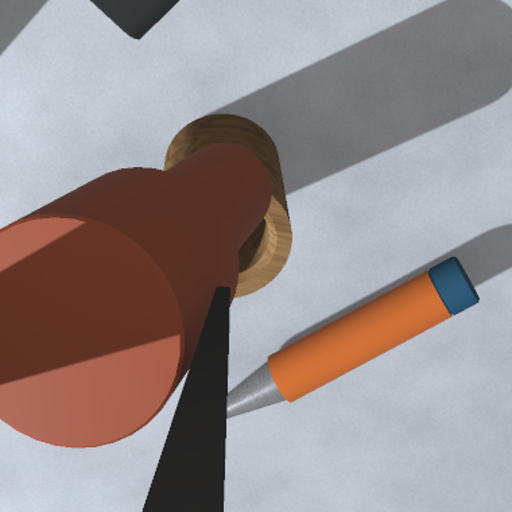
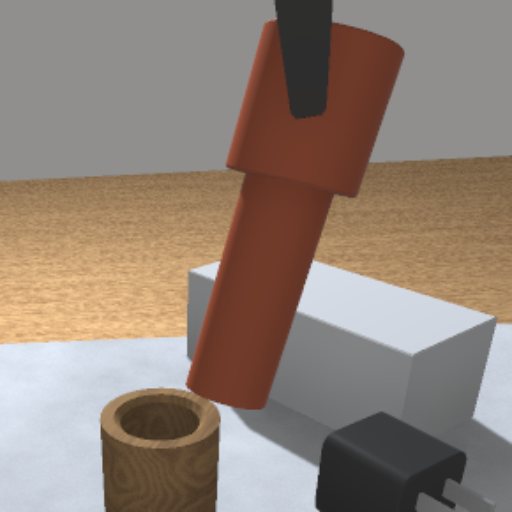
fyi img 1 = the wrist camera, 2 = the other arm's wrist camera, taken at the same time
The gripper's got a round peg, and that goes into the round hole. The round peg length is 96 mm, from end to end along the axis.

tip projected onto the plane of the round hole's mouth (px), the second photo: [224, 421]
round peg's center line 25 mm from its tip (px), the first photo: [198, 214]
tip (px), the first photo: [224, 189]
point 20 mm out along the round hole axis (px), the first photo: [225, 279]
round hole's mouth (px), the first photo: [224, 240]
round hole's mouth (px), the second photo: [159, 416]
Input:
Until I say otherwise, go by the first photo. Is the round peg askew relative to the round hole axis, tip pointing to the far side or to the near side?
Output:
far side
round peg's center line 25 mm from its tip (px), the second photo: [250, 312]
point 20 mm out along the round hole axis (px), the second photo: [159, 357]
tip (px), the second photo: [225, 394]
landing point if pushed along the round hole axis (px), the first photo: [224, 174]
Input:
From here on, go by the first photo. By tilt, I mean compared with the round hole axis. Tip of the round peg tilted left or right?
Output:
Right
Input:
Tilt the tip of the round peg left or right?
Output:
Left
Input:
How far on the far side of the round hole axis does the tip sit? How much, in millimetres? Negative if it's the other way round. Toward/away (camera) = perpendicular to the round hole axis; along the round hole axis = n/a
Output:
-20
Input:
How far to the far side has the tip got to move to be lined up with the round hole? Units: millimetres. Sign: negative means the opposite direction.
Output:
+20
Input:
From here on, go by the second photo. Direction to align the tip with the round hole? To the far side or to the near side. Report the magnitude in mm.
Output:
2 mm to the far side
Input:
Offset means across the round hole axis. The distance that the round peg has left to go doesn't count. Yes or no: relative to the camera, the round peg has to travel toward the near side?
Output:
No
